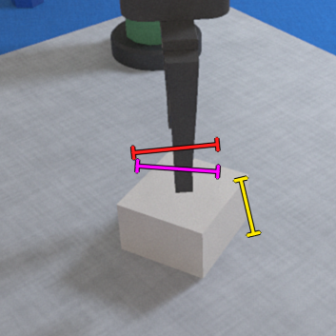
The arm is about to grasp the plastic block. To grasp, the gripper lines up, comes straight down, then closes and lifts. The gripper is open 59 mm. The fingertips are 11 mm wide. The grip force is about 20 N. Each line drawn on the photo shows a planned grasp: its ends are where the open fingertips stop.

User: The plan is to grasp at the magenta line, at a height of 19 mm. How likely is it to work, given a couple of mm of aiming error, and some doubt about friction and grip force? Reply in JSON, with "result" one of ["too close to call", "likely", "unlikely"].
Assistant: {"result": "unlikely"}
